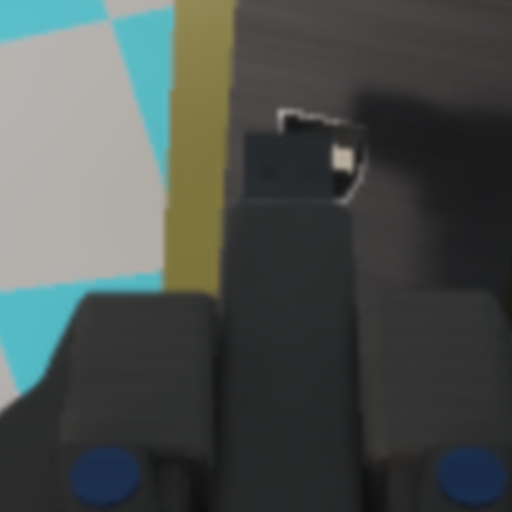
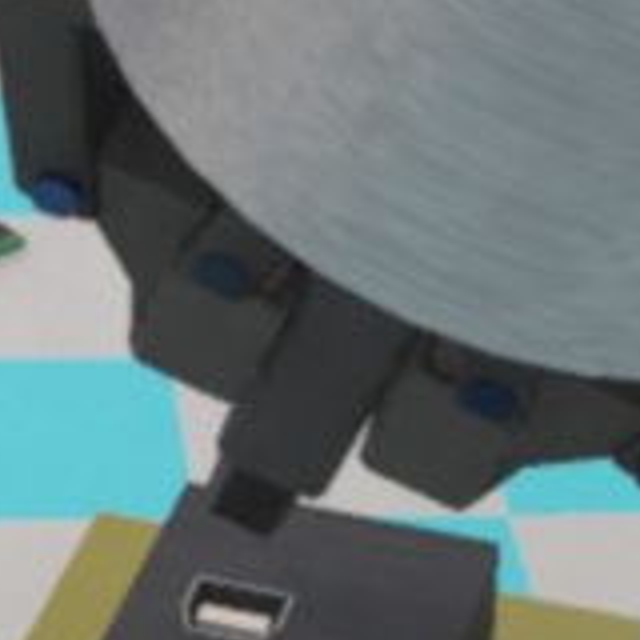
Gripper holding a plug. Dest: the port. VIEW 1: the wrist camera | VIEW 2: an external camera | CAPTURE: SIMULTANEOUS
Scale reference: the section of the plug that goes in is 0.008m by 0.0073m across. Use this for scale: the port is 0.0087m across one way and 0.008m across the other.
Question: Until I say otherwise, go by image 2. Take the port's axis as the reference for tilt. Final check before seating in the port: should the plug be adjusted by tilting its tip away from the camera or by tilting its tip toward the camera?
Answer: It should be adjusted by tilting its tip 24° toward the camera.

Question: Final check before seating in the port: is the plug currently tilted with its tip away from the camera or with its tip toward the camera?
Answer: It is tilted with its tip 24° away from the camera.

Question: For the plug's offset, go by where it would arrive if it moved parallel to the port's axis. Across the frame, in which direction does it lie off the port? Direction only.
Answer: right

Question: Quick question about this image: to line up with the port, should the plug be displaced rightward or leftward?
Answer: It should be displaced leftward.

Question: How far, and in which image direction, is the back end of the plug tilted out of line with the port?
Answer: 15° to the right

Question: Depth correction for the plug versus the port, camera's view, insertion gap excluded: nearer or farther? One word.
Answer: nearer
